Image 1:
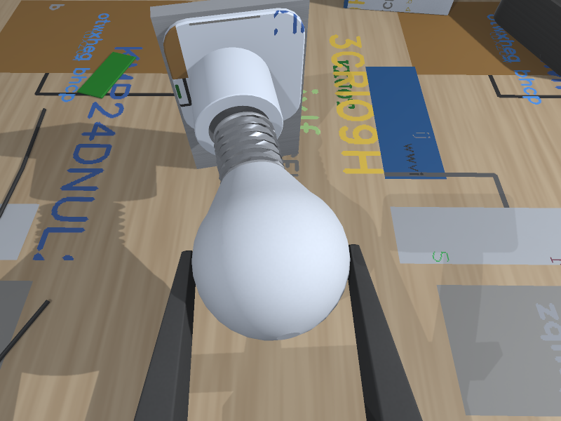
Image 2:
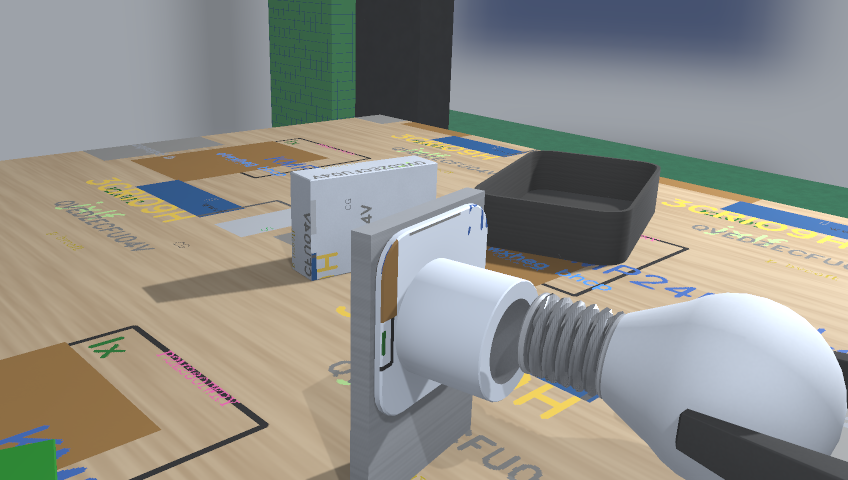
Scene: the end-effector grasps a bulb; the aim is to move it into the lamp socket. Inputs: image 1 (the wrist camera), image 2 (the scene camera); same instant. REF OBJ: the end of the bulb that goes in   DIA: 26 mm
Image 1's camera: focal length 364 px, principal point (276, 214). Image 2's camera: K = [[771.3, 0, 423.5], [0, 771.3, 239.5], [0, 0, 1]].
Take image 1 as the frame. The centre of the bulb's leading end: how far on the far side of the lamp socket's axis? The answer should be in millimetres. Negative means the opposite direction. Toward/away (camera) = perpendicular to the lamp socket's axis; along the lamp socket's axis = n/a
-4.8
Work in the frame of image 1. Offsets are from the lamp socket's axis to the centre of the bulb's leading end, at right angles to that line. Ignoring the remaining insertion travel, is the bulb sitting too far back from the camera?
No.
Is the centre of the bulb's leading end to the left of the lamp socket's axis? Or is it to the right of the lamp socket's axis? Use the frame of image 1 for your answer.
right
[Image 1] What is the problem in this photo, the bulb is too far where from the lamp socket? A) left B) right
B
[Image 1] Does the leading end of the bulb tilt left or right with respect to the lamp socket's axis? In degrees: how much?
1 deg left
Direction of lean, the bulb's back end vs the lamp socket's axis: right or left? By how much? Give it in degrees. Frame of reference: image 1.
1 deg right
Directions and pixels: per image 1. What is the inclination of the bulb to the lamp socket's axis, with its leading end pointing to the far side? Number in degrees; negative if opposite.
-1
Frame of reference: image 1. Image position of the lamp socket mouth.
(239, 130)
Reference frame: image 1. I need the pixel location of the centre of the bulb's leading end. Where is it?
(243, 133)
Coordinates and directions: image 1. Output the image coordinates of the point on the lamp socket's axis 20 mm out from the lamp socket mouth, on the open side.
(246, 165)
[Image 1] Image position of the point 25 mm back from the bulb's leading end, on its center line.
(254, 181)
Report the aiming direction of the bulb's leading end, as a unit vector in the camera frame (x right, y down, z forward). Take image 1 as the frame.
[-0.21, -0.84, 0.49]
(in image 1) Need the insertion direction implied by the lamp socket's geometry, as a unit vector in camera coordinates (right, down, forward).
[-0.19, -0.84, 0.50]
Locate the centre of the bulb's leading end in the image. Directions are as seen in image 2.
(535, 332)
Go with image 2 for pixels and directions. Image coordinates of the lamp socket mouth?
(511, 341)
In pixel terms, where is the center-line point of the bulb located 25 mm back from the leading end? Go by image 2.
(615, 356)
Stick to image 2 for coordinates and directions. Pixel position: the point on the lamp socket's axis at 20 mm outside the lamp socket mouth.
(572, 360)
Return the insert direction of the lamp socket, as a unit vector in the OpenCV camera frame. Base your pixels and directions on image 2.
[-0.82, -0.21, 0.53]
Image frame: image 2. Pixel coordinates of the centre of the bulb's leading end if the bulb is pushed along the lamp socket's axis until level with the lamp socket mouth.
(514, 325)
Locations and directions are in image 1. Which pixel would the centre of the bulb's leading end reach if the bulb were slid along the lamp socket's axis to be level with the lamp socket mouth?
(241, 121)
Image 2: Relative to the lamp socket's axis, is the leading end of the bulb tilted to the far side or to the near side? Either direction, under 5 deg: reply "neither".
neither
